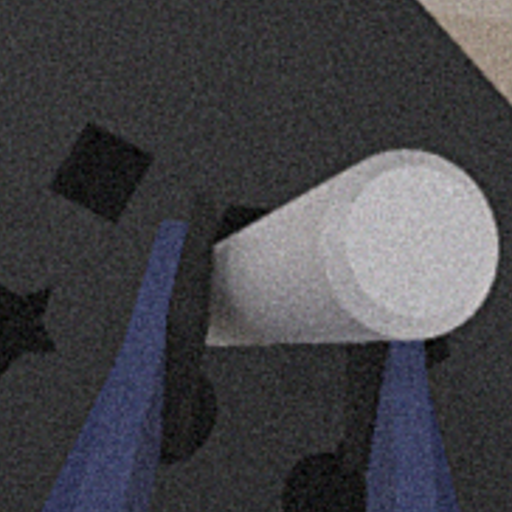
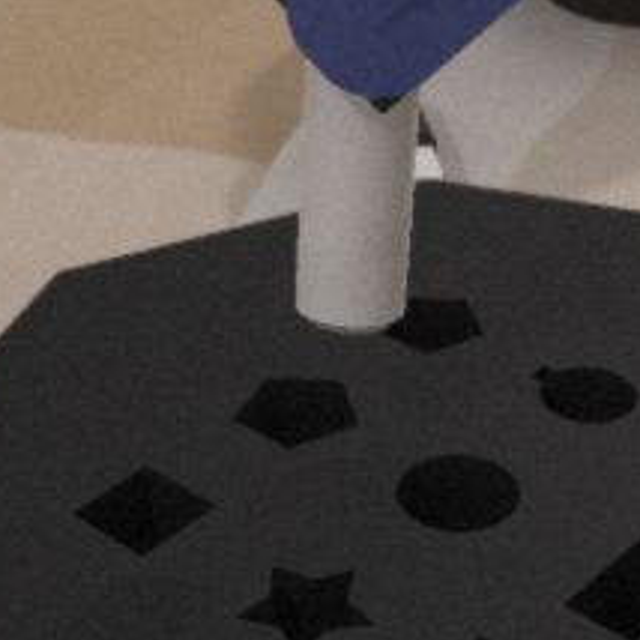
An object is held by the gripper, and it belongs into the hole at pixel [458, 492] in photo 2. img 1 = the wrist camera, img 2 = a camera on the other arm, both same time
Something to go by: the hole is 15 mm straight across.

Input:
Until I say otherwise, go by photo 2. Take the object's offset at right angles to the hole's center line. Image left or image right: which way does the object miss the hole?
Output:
Image left
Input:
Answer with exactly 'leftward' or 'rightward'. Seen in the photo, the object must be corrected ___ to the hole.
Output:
rightward
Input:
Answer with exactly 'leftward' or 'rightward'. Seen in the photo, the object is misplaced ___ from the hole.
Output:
leftward
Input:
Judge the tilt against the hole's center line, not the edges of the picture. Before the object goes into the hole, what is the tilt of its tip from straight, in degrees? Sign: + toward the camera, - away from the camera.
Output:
+11°
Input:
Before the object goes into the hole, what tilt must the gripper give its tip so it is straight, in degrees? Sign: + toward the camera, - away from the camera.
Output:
-11°
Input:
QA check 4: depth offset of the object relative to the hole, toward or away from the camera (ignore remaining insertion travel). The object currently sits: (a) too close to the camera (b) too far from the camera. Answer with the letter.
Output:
b
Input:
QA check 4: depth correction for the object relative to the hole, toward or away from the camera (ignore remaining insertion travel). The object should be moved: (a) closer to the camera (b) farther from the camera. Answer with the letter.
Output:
a
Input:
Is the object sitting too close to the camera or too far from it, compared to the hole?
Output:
Too far
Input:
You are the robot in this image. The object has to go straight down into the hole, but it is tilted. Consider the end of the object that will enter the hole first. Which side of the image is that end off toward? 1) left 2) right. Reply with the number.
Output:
1
